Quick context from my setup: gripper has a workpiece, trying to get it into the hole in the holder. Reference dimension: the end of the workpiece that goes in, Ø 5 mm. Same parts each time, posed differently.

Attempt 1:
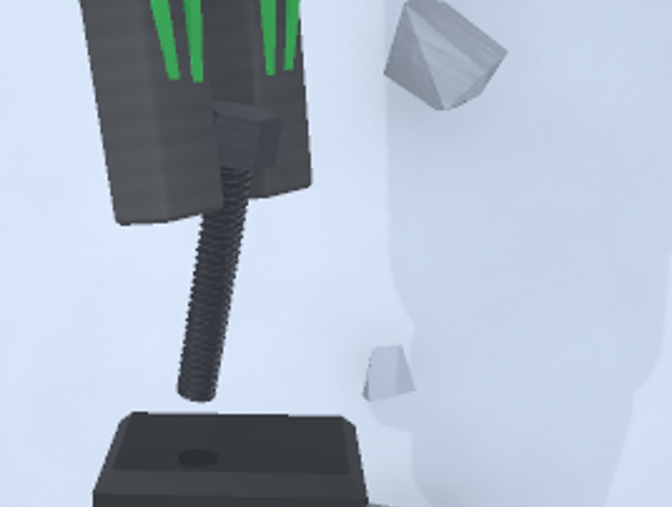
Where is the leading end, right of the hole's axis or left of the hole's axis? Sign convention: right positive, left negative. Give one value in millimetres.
-0.1
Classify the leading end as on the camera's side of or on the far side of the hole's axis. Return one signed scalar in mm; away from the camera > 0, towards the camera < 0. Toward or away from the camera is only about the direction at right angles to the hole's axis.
3.3
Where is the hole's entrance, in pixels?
(197, 457)
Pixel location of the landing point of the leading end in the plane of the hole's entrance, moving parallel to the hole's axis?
(196, 447)

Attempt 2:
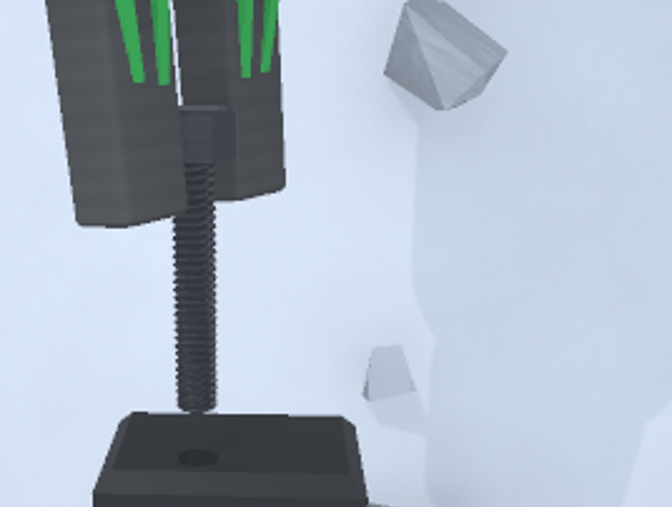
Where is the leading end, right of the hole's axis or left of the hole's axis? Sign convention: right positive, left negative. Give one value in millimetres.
0.0
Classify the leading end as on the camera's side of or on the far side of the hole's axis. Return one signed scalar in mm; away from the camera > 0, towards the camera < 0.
0.0
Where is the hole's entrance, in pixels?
(197, 457)
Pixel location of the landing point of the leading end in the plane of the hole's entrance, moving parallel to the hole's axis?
(197, 457)

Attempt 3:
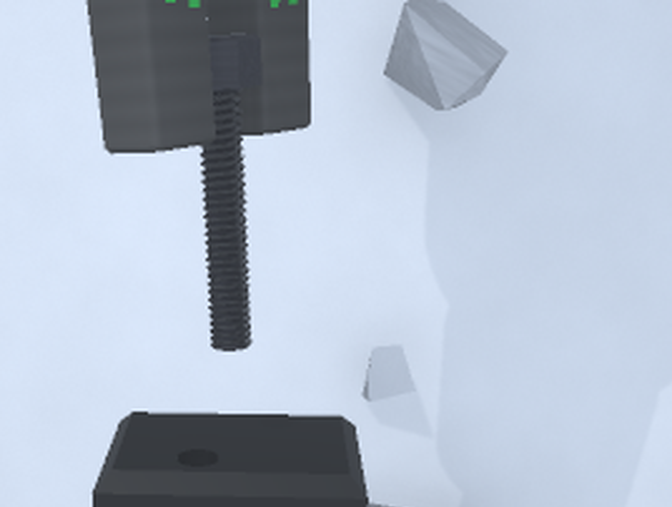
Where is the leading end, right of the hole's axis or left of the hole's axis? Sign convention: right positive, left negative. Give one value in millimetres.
4.1
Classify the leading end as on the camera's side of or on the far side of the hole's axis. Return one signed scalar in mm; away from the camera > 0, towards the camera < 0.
3.1
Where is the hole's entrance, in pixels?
(197, 457)
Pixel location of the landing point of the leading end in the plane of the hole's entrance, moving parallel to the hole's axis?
(231, 448)

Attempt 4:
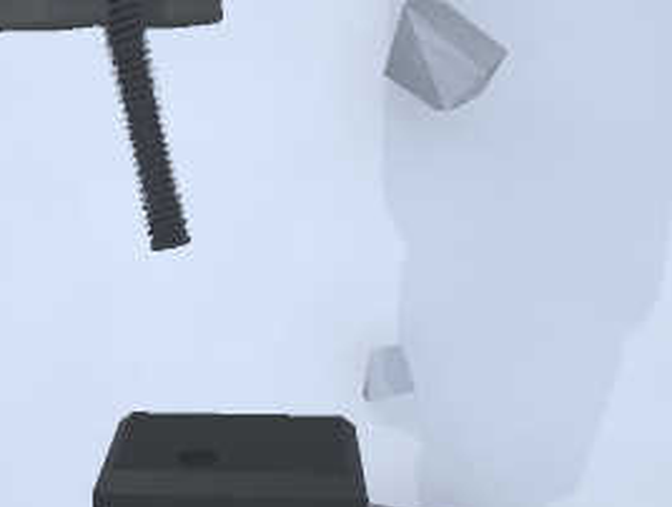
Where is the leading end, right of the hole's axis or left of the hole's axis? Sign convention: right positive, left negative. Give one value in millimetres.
-2.6
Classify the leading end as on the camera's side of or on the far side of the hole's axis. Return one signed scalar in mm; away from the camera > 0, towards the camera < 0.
5.0
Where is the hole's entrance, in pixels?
(197, 457)
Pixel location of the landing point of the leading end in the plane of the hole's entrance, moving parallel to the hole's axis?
(176, 442)

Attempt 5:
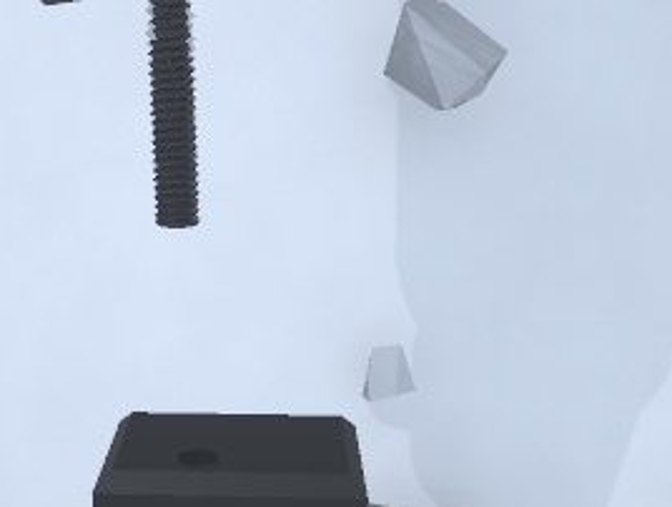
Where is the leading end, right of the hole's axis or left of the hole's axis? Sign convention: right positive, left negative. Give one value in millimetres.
-1.8
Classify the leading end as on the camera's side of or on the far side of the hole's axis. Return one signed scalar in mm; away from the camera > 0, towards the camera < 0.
1.4
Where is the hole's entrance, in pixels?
(197, 457)
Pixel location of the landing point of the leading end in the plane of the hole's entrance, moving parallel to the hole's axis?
(183, 453)

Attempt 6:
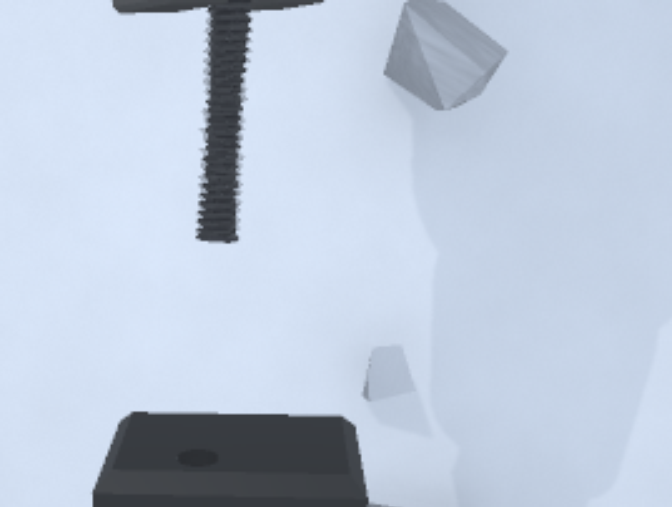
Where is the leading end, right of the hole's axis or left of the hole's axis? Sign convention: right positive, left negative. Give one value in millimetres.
2.5
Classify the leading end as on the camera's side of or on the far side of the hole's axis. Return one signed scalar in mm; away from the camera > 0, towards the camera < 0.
1.7
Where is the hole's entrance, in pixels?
(197, 457)
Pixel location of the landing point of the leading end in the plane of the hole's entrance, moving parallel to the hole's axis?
(218, 452)
